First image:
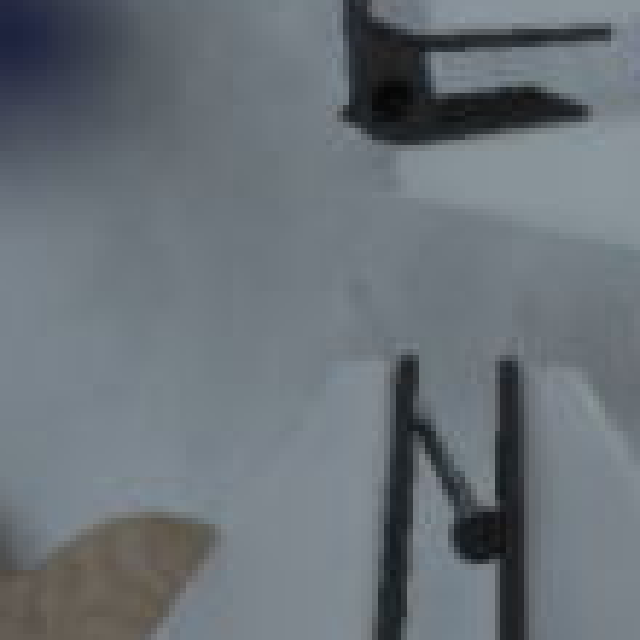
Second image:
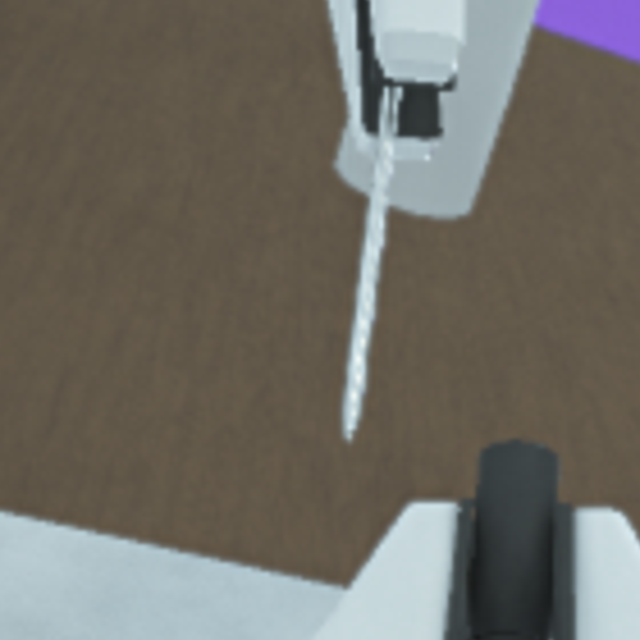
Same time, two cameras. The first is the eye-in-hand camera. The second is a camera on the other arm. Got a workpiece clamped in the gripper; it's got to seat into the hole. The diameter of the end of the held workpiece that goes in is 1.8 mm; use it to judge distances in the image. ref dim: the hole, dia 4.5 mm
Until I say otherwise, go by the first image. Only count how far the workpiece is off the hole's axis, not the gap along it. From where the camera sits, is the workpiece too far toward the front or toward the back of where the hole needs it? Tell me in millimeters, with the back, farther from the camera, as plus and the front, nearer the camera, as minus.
+16.7 mm
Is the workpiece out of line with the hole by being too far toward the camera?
No
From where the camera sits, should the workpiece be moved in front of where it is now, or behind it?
in front
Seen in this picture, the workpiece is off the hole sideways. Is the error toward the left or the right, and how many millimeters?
Toward the left, 5.6 mm
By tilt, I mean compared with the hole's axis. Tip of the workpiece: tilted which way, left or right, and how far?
8° to the left
